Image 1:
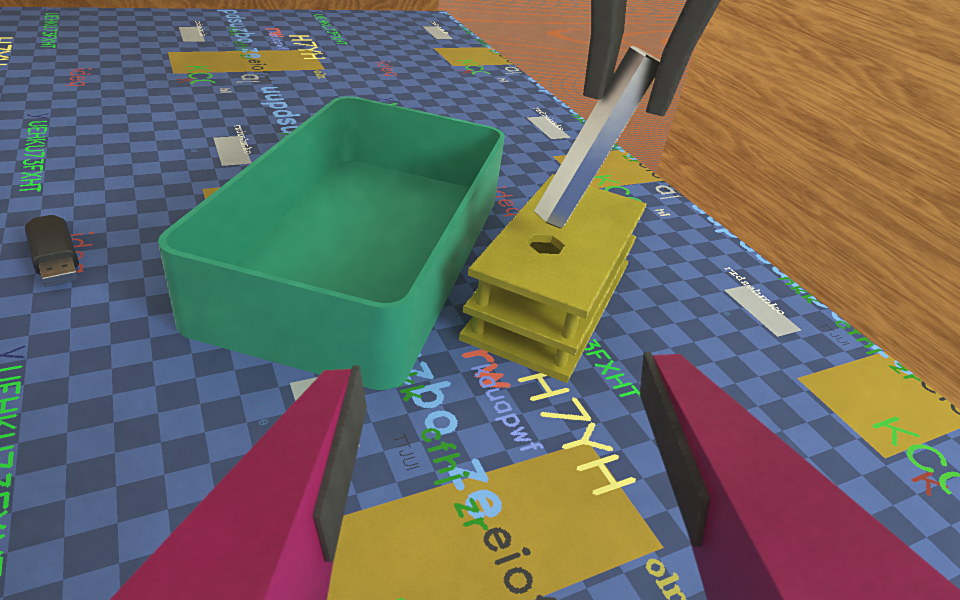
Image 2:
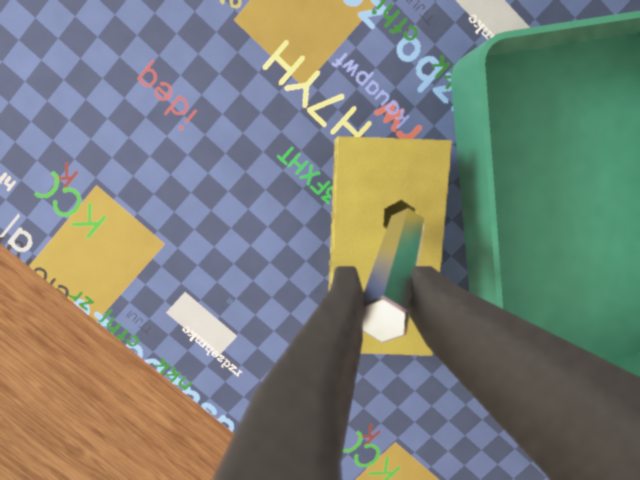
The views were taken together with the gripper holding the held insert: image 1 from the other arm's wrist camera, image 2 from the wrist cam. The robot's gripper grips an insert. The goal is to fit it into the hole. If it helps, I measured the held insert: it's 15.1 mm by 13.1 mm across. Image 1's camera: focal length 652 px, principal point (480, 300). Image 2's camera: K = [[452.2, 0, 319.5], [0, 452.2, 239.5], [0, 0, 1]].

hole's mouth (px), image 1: (546, 243)
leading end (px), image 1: (549, 218)
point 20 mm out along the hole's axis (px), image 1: (555, 201)
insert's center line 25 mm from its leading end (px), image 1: (581, 165)
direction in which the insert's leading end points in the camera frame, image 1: [-0.45, 0.77, 0.46]
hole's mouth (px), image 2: (400, 218)
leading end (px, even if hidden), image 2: (407, 224)
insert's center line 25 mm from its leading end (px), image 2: (400, 250)
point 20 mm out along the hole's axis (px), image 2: (409, 225)
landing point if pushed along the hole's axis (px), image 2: (402, 221)
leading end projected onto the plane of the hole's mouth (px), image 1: (544, 241)
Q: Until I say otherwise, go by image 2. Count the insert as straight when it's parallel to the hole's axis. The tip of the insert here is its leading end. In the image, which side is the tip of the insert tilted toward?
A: Right
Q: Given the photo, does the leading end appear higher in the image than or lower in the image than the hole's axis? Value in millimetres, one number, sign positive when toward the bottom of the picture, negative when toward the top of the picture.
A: 1
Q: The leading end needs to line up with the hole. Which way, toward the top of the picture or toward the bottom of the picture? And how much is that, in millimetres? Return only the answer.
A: up, 1 mm
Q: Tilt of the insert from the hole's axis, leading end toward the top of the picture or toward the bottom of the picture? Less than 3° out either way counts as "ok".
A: up
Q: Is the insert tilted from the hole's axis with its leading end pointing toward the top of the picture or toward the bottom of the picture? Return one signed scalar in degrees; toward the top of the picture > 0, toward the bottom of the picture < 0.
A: 13
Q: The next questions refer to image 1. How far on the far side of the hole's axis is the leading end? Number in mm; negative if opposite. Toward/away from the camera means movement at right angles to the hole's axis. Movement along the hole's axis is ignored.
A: 1
